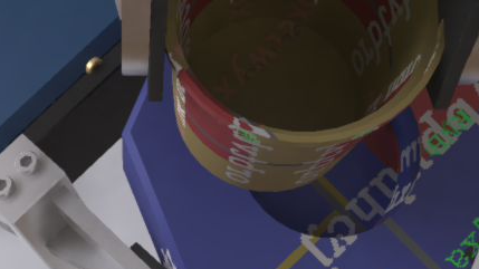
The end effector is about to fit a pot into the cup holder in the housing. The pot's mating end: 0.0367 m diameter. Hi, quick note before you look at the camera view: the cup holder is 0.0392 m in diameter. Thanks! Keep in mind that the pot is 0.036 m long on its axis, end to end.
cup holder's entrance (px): (329, 146)
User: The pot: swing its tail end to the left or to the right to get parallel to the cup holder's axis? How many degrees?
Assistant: 1° right
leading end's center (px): (267, 102)
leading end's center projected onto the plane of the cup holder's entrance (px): (258, 120)
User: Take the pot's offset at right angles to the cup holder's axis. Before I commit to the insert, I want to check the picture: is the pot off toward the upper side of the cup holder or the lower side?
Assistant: It's off toward the upper side in the picture.
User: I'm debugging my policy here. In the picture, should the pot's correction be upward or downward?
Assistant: Downward
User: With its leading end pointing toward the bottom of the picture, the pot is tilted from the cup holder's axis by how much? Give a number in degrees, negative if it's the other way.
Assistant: 3
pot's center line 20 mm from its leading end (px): (284, 54)
